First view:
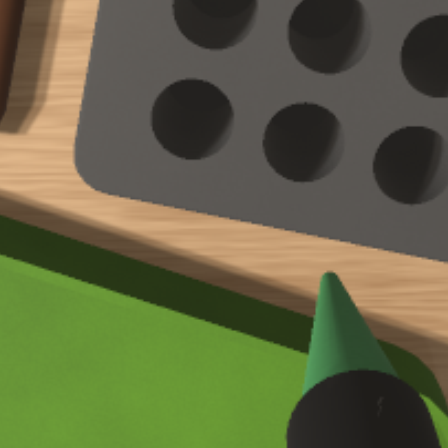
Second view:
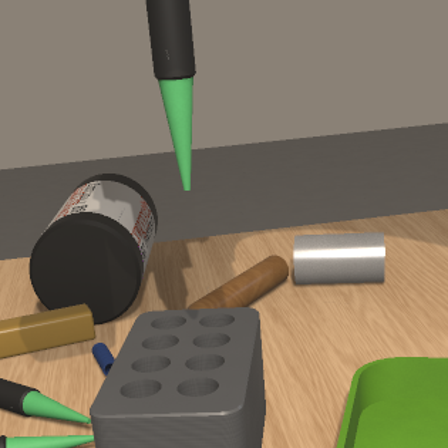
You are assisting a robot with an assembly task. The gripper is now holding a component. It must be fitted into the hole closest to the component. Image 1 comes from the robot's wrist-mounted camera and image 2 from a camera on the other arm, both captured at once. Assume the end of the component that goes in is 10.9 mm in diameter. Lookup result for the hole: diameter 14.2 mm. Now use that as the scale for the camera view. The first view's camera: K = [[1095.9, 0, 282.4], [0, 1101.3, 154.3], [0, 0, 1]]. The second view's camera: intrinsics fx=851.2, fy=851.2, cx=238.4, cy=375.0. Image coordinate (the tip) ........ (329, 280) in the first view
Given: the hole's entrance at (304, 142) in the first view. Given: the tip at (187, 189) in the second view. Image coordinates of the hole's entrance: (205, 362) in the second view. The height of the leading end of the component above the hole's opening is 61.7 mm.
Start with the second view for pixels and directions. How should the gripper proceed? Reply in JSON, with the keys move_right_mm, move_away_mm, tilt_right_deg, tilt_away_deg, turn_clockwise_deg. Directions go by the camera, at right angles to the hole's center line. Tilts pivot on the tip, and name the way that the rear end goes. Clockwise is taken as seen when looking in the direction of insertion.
{"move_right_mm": 0.0, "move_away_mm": -0.4, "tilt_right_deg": 0, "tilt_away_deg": 0, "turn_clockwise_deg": 0}
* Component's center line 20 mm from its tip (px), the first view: (344, 356)
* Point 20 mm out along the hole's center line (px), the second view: (199, 309)
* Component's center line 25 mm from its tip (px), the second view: (178, 110)
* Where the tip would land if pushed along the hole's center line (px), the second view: (204, 361)
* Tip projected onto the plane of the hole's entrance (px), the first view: (306, 142)
